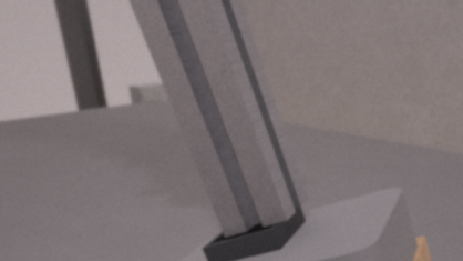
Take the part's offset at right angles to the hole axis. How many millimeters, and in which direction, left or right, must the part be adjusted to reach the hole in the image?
8 mm, left
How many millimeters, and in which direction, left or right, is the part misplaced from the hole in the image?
8 mm, right
